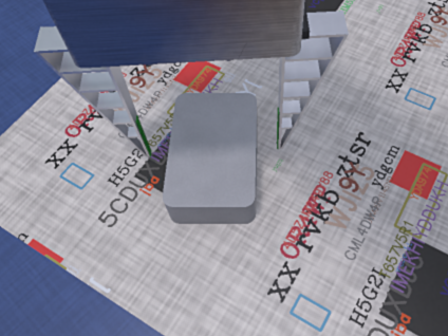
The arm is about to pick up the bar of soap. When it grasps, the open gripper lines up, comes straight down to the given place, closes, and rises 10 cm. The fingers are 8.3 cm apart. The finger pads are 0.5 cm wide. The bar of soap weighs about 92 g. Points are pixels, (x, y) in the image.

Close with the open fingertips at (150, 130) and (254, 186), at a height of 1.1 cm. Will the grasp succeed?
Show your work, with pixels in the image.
Way in: a finger hits the bar of soap at (255, 172).
Answer: No
